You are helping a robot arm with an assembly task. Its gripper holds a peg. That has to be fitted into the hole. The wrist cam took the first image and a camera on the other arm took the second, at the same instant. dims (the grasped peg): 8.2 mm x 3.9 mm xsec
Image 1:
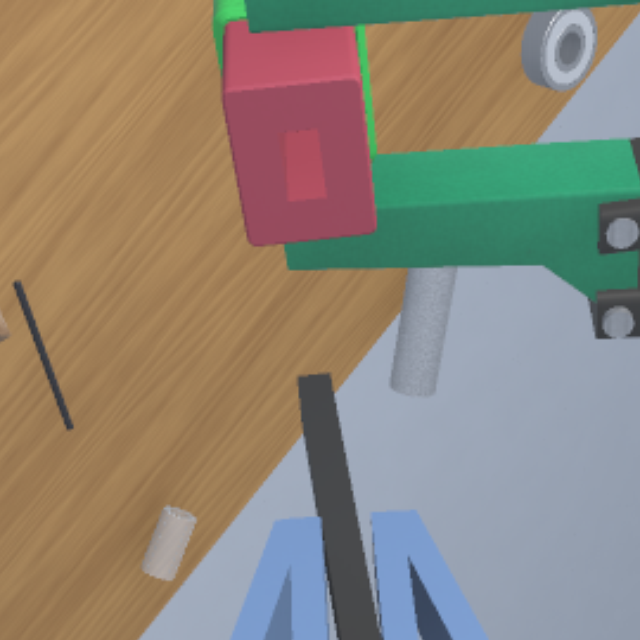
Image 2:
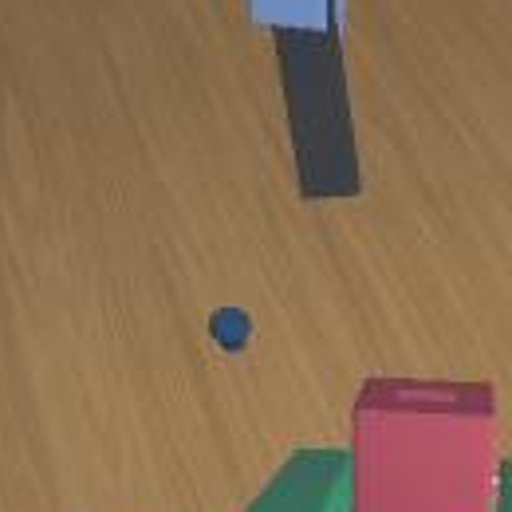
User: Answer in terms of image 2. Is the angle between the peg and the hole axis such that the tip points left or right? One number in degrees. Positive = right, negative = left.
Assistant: +9
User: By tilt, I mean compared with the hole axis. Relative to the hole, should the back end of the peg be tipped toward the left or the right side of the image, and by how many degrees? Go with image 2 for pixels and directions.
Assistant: Toward the right side, 9 degrees
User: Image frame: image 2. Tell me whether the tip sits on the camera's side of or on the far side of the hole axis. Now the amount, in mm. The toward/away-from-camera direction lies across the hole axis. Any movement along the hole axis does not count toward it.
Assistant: far side, 2.9 mm
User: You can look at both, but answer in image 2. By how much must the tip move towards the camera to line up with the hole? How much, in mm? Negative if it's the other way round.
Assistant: +2.9
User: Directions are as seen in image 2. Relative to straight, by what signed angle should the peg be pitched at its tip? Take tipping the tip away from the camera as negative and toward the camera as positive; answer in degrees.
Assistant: +3°
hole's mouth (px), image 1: (302, 165)
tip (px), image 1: (315, 399)
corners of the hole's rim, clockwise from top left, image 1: (277, 132), (317, 128), (326, 197), (288, 201)
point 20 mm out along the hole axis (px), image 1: (307, 245)
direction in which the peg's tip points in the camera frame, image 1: [-0.18, -0.78, 0.59]
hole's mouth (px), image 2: (427, 395)
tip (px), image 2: (332, 195)
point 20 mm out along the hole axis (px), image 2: (431, 268)
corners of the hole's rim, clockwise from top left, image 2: (398, 389), (456, 392), (456, 402), (396, 399)
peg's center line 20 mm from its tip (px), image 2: (308, 46)
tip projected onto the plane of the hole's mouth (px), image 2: (334, 388)
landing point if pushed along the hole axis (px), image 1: (307, 269)
